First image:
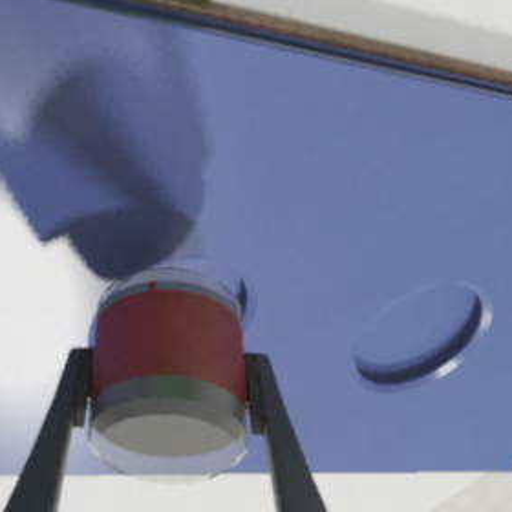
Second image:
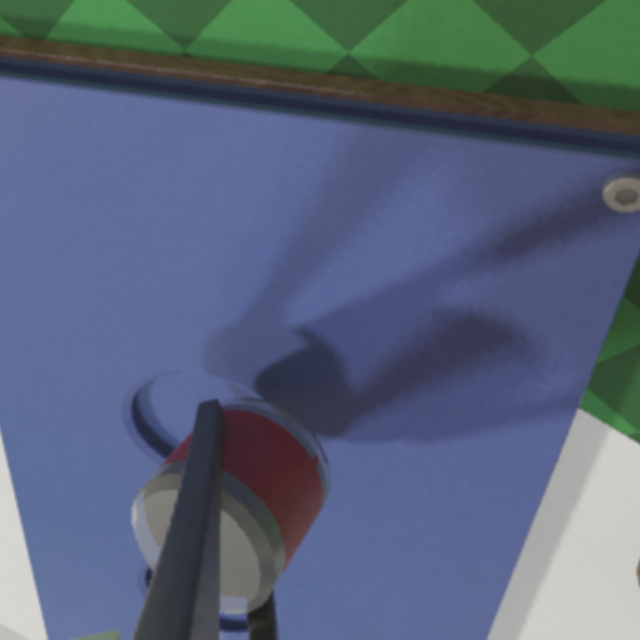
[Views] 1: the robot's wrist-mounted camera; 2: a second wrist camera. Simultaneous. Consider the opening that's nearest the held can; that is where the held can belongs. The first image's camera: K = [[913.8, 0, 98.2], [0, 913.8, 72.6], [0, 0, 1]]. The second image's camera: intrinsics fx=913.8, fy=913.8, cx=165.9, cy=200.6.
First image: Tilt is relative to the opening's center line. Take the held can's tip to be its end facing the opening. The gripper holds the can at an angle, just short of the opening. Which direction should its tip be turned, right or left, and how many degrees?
Left, 21 degrees

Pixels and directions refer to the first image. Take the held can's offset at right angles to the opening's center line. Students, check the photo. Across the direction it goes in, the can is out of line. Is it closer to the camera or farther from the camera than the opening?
Closer

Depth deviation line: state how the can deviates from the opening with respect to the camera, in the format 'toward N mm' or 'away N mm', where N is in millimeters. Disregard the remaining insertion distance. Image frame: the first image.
toward 20.5 mm

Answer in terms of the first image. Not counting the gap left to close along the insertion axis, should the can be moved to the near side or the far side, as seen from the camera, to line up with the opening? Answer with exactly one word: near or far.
far
